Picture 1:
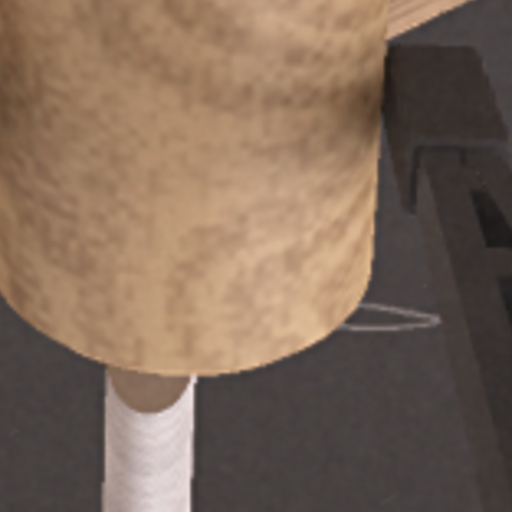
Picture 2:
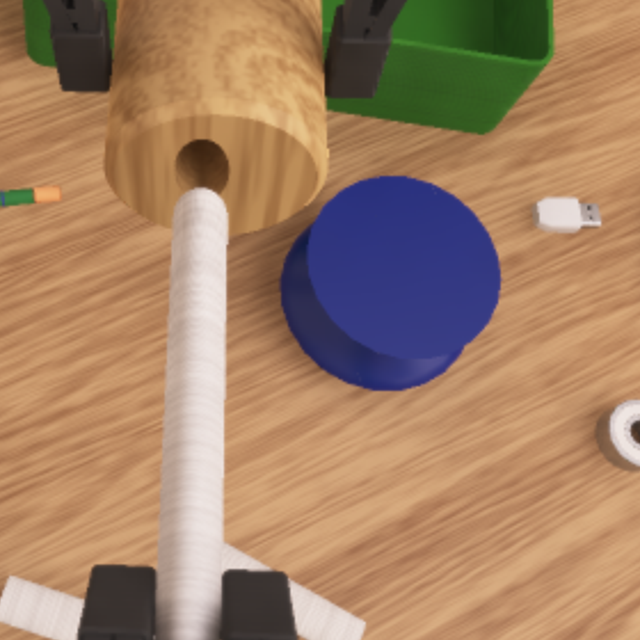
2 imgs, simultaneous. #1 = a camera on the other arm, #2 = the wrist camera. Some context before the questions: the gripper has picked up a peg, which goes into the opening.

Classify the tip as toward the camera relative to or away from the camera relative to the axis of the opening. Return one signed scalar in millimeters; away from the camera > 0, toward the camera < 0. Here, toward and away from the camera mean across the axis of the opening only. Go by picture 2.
0.0

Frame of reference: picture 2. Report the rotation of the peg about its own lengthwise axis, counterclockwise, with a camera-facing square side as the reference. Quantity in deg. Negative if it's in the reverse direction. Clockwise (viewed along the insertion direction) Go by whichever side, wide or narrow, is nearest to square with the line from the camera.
0

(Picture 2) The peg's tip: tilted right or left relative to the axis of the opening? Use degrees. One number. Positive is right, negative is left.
0
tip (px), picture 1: (151,351)
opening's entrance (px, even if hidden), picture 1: (153,267)
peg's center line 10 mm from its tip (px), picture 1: (148,433)
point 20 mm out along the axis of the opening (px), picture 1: (148,433)
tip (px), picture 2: (200,219)
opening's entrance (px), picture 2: (201,172)
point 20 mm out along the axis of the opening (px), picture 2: (198,268)
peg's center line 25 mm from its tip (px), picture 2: (196,348)
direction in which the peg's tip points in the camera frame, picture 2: [0.04, -0.89, 0.45]
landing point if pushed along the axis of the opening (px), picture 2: (201,172)
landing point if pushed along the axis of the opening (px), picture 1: (153,267)

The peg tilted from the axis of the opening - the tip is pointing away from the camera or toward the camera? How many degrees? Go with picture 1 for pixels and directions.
0°
